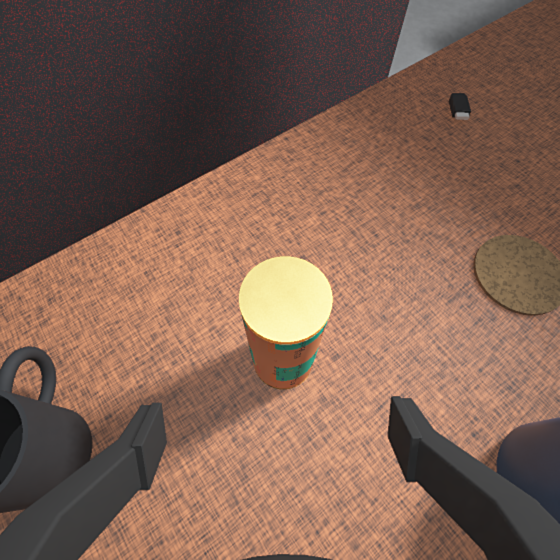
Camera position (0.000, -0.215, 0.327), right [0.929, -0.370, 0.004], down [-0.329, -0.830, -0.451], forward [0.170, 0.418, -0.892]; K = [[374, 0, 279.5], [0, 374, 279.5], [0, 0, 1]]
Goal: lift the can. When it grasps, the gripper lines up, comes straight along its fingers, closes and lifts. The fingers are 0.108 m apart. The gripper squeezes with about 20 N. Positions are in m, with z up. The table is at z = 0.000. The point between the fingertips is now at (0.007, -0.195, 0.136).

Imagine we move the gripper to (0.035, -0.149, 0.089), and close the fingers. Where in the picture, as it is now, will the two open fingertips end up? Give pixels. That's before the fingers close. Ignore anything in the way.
(209, 344) and (373, 341)

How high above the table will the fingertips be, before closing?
0.089 m

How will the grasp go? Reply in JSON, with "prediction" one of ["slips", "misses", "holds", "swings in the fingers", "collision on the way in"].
{"prediction": "holds"}
